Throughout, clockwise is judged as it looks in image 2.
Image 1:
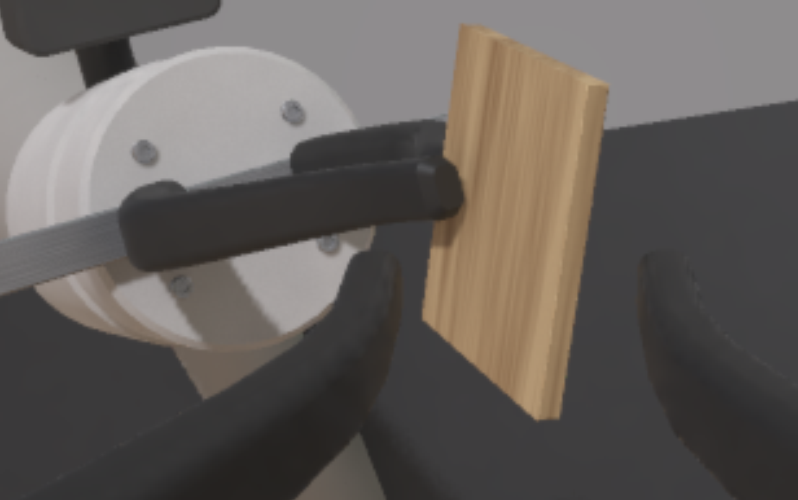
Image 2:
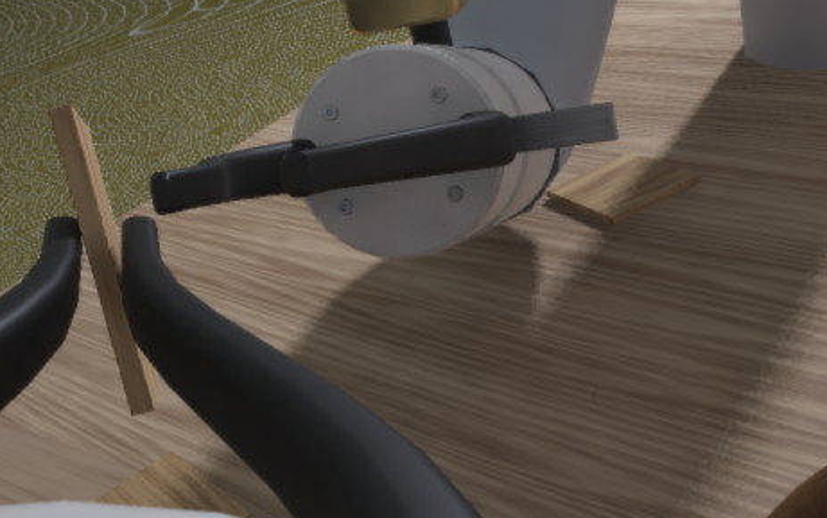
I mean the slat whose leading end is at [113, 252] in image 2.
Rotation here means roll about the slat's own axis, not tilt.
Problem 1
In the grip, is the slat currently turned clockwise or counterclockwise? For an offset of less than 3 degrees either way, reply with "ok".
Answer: Counterclockwise
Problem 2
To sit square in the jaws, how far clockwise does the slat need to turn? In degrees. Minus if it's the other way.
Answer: 16
